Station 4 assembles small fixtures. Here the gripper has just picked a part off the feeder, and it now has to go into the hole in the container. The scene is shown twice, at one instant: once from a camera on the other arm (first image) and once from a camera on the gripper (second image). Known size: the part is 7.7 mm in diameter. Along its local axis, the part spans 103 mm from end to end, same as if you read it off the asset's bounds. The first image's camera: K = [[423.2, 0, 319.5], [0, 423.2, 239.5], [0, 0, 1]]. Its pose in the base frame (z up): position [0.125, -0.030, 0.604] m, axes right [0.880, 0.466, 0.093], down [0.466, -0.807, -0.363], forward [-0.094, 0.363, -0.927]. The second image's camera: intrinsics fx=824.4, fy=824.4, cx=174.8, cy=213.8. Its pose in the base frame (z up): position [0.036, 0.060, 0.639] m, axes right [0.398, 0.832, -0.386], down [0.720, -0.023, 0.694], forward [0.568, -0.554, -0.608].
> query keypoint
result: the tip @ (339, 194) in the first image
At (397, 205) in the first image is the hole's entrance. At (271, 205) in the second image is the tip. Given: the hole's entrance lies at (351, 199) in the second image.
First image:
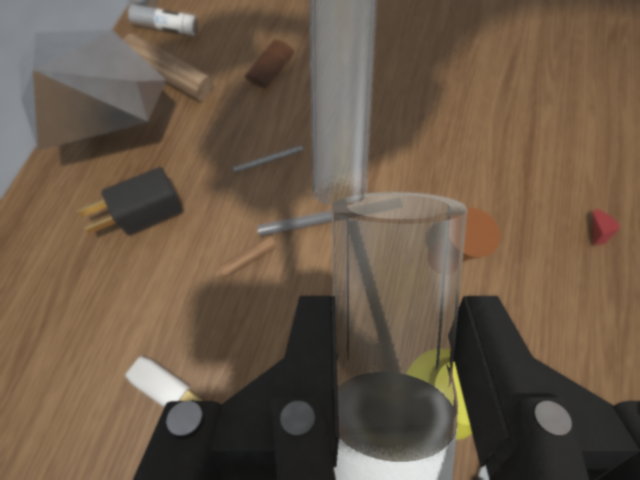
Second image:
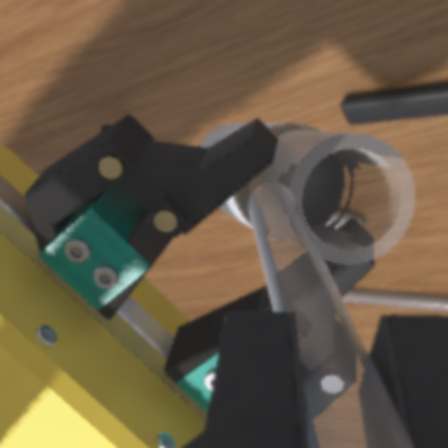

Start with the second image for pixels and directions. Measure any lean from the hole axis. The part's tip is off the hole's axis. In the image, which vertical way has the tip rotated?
Up
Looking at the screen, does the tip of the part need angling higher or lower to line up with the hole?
Lower
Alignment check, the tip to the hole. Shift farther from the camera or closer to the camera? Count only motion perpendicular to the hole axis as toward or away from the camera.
Farther
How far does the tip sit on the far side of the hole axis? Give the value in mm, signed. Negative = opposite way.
-14
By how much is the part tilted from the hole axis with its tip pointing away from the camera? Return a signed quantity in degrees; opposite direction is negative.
+4
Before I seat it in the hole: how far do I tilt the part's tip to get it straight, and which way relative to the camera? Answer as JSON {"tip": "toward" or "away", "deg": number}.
{"tip": "toward", "deg": 4}
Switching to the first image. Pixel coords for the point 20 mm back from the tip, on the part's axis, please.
(342, 42)
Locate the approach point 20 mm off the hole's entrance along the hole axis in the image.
(401, 82)
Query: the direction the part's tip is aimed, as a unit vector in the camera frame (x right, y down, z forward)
[0.00, 0.86, 0.50]
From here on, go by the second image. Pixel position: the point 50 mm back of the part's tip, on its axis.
(315, 328)
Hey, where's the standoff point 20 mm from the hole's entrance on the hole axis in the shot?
(396, 212)
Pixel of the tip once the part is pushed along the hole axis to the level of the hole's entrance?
(265, 202)
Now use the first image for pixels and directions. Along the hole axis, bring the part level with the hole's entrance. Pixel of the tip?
(339, 224)
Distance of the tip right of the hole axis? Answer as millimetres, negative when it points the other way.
-9
